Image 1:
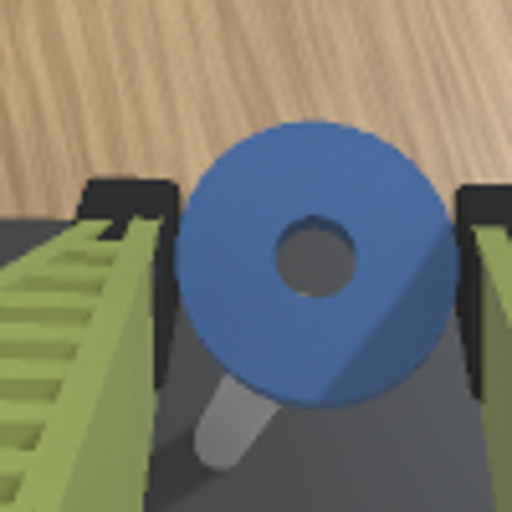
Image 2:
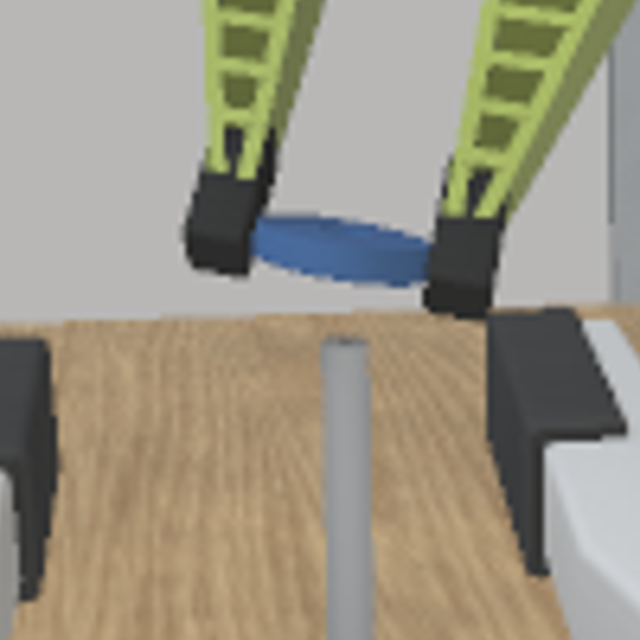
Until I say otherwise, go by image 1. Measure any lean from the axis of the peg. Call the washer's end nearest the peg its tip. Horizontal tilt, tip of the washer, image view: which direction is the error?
Right

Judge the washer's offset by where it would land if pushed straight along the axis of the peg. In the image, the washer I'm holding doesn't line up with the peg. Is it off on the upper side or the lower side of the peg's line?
upper
